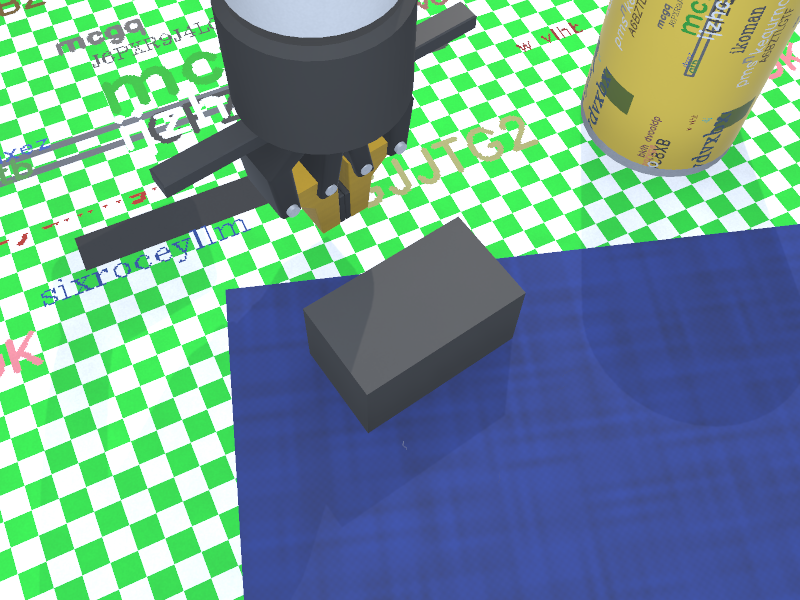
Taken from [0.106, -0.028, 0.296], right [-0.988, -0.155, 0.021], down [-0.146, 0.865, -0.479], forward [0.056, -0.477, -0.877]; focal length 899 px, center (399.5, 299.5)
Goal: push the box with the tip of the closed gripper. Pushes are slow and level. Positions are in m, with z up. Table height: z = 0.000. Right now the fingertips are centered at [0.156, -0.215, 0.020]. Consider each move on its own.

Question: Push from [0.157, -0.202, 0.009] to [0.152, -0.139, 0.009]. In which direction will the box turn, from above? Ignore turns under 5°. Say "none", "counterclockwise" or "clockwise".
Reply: counterclockwise

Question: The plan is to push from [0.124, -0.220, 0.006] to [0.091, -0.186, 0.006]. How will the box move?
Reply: It slides, and turns clockwise by about 45° (seen from above).

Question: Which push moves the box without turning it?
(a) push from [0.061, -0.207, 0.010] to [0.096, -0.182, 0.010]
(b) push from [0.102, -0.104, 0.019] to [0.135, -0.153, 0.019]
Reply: (a)

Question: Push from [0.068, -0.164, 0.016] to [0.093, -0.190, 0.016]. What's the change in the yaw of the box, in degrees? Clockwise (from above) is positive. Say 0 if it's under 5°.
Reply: -30

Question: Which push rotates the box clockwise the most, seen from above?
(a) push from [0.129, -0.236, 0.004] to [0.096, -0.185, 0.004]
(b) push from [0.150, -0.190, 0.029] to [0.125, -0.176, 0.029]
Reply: (a)
